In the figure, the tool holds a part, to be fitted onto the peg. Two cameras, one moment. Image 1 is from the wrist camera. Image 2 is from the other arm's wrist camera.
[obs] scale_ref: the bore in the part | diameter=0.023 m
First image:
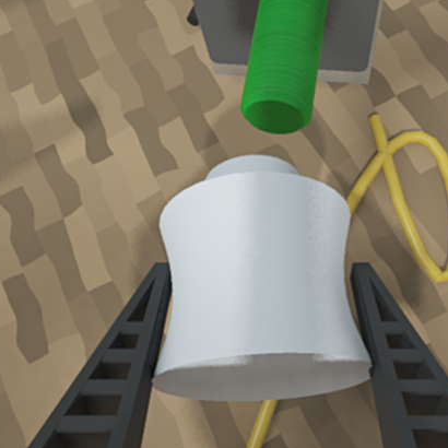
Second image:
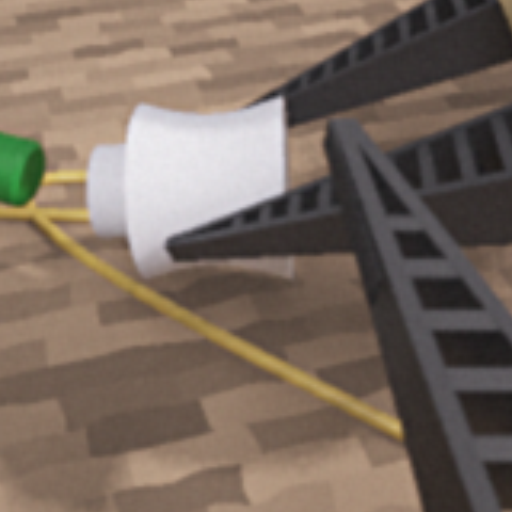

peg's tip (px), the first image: (274, 118)
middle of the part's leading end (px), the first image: (253, 185)
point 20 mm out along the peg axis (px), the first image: (265, 176)
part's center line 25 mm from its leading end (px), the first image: (257, 262)
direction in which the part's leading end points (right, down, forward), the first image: [-0.05, -0.89, 0.45]
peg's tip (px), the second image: (32, 175)
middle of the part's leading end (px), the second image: (100, 191)
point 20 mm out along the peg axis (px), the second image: (89, 190)
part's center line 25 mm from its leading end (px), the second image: (181, 189)
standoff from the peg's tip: 0.0250 m
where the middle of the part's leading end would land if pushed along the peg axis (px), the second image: (28, 172)
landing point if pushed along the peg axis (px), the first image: (265, 110)

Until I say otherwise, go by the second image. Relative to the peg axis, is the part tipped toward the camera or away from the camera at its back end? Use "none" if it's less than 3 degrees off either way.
none

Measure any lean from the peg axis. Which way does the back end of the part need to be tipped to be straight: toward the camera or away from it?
The back end needs to be tipped toward the camera.

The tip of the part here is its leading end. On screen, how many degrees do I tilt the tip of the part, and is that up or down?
16°, up

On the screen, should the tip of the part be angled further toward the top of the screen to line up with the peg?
Yes

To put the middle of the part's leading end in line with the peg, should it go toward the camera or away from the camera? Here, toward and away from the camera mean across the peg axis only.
away

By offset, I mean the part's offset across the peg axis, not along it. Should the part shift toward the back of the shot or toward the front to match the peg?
Toward the back

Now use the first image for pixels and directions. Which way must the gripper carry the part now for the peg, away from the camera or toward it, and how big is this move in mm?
Away from the camera, 3.2 mm.
